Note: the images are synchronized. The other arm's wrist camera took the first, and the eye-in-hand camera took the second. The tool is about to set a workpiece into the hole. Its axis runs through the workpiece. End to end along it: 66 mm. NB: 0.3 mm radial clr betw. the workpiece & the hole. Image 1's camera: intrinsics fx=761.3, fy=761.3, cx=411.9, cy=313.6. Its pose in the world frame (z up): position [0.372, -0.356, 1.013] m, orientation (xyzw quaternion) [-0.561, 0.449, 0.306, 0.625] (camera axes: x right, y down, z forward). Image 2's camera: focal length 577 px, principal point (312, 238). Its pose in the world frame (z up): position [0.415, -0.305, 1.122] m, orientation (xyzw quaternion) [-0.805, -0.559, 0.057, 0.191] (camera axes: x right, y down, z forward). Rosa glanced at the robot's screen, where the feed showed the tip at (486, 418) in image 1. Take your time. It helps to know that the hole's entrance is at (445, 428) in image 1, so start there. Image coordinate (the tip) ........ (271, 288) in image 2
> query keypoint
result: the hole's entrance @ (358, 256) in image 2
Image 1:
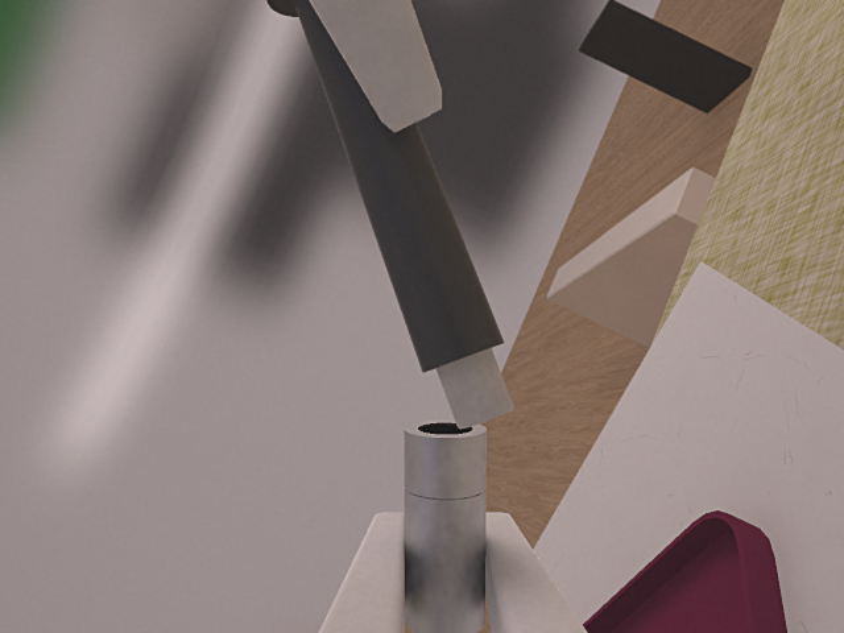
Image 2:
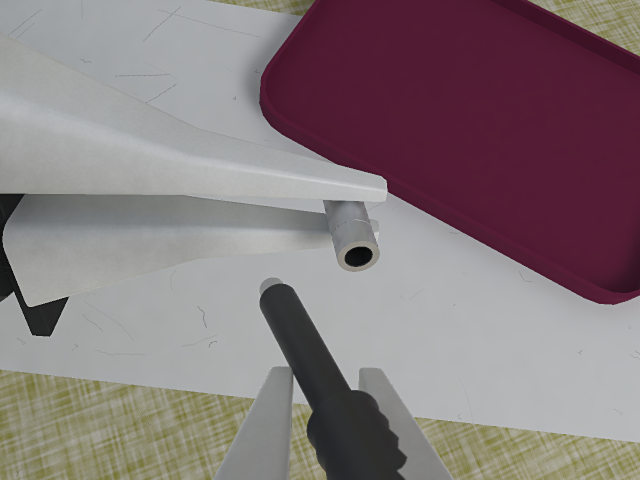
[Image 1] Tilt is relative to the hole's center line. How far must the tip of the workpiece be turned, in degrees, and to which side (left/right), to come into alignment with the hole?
21 degrees, left
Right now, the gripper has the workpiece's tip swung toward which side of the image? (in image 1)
Right
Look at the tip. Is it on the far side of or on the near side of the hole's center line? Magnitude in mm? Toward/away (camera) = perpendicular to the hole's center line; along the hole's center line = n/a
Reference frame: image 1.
near side, 20 mm
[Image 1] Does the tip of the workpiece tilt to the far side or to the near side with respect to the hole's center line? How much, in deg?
near side, 8°
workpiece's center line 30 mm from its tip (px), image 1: (377, 126)
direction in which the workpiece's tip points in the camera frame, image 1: [0.35, 0.93, -0.08]
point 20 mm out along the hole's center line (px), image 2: (377, 325)
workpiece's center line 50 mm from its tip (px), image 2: (354, 442)
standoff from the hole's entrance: 5 mm
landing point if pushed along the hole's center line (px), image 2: (269, 270)
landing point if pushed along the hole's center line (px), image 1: (486, 476)
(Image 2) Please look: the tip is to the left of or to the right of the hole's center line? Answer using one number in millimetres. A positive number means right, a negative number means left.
-21
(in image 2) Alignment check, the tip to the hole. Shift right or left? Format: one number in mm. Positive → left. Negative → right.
-21
